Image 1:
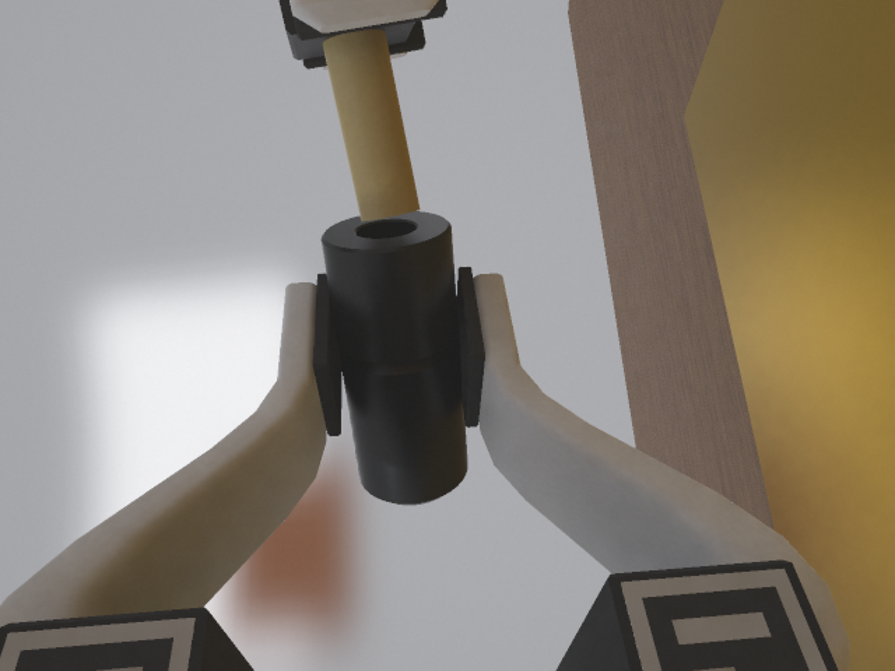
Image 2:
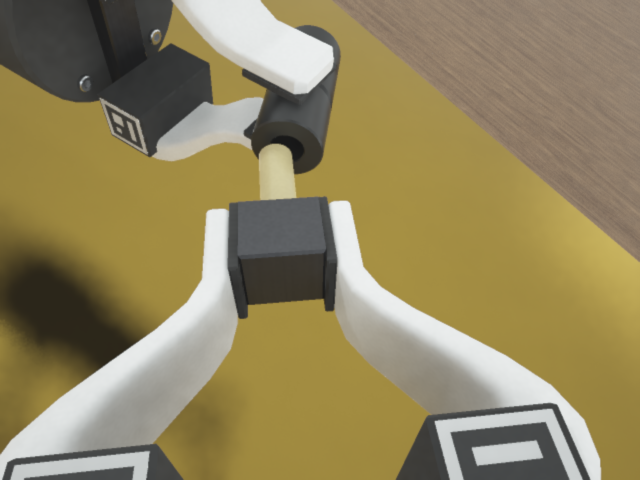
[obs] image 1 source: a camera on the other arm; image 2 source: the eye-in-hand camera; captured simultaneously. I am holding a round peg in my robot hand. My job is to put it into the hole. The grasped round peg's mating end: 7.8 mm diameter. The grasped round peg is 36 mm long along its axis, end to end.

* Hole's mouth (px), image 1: (386, 228)
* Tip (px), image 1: (390, 215)
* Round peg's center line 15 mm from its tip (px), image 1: (365, 96)
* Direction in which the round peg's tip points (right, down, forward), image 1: [0.19, 0.95, 0.24]
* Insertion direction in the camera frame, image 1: [0.07, 0.89, 0.44]
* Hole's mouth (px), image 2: (286, 149)
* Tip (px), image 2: (275, 157)
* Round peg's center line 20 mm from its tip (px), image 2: (279, 218)
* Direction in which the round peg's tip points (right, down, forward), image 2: [-0.11, -0.75, 0.65]
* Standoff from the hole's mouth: 2 mm
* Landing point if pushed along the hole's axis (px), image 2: (277, 150)
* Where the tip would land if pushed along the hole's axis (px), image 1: (392, 232)
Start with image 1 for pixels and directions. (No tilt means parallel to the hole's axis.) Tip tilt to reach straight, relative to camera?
13° away from the camera.
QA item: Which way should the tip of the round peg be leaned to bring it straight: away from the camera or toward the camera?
The tip should be leaned 13° away from the camera.
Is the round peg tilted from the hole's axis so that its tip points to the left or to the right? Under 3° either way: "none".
Right
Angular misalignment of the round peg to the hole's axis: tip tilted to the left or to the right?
Right
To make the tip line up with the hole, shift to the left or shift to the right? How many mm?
1 mm left
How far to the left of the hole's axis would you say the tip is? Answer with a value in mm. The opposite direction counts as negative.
-1
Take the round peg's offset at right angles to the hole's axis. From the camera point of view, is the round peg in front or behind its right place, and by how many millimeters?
In front, 2 mm
